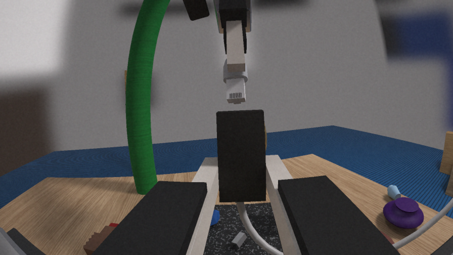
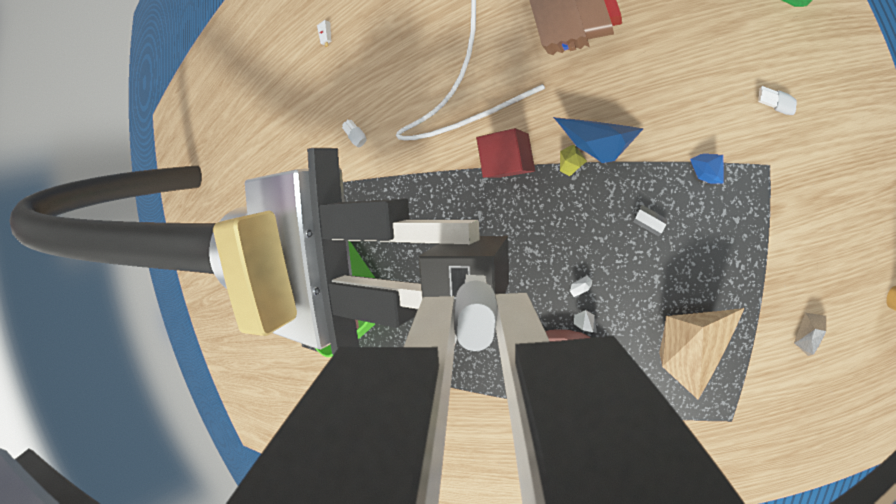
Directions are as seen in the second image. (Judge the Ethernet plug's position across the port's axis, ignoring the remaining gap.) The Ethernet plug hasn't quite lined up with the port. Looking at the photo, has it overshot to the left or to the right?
It has overshot to the right.

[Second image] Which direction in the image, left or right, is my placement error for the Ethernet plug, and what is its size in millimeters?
Right, 7.6 mm

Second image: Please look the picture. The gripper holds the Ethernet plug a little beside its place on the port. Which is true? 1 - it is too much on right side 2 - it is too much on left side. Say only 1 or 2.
1

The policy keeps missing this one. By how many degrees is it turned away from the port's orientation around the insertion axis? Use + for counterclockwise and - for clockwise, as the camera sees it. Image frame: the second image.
-6.1°

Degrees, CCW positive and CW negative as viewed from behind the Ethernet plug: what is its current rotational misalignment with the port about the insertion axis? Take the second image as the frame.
-6.1°

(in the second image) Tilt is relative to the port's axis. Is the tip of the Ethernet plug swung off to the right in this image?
No.
